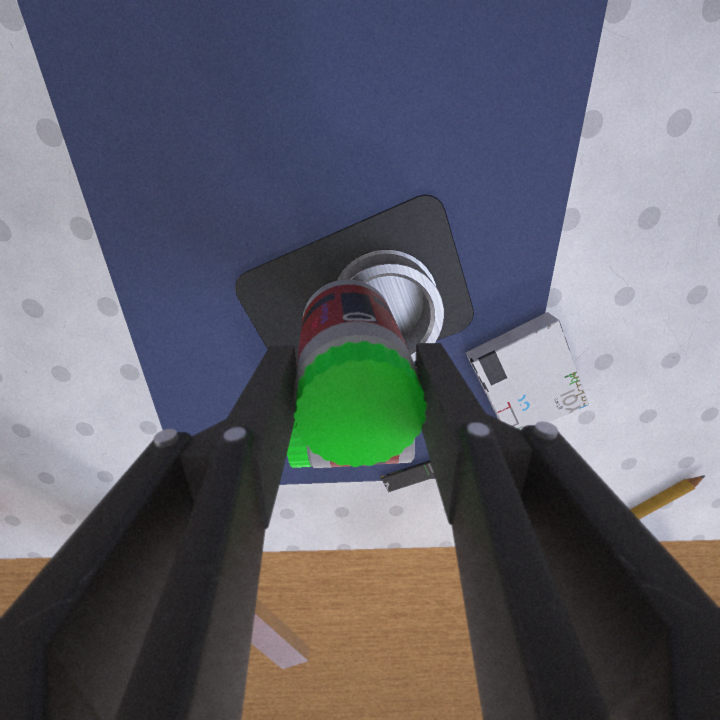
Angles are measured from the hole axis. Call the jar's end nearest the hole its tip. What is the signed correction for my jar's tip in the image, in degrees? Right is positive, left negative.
4°
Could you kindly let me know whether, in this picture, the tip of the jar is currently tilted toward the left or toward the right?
The tip is tilted toward the left.
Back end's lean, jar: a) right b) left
a
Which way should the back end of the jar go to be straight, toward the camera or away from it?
Toward the camera, by 3°.
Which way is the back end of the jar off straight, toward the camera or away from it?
Away from the camera, by 3°.
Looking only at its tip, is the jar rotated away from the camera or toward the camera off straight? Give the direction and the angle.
Toward the camera, 3°
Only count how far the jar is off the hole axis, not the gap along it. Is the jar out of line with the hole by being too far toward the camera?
Yes
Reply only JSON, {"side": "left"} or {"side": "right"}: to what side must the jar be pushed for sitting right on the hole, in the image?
{"side": "right"}
